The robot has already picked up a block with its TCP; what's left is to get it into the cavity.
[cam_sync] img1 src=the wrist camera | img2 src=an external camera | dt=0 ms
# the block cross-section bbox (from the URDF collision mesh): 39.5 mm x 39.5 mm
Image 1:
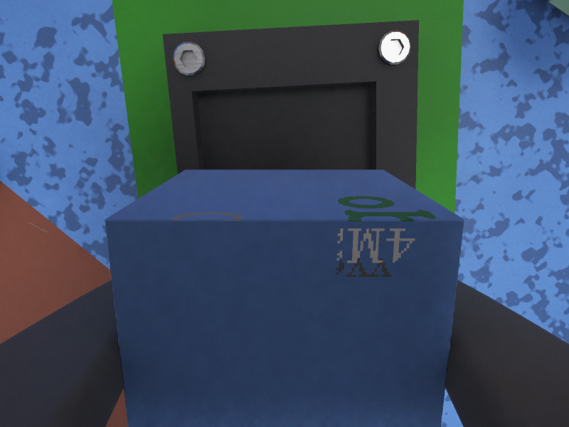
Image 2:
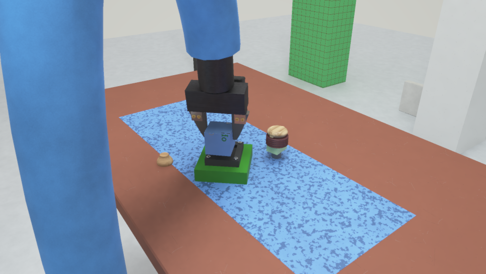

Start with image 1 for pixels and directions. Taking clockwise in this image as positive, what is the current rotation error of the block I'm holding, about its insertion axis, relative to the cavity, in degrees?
+3°
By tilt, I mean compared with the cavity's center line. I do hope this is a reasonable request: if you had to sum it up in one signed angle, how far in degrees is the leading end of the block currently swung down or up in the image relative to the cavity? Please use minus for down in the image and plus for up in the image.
+2°
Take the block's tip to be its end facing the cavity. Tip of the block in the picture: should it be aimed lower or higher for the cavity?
lower
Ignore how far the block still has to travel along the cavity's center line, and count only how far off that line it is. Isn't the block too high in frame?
No
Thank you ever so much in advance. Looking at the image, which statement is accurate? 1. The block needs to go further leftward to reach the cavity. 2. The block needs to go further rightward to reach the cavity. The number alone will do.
2
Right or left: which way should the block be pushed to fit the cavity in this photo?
It should be pushed to the right.
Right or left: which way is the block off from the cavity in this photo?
It's off to the left.
